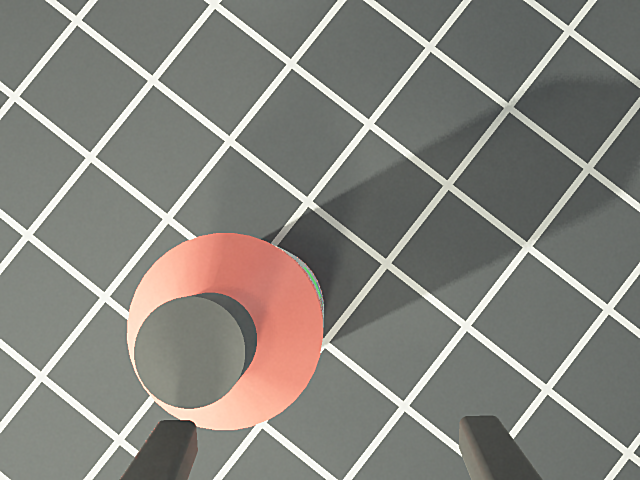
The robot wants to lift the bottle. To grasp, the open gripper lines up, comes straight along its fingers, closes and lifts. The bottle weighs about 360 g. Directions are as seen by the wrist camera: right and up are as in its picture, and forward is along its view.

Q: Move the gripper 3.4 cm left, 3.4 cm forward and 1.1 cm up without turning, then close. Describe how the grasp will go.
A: It's held firmly, and lifts cleanly.

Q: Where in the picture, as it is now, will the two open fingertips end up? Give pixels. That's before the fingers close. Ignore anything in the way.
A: (101, 361) and (311, 358)
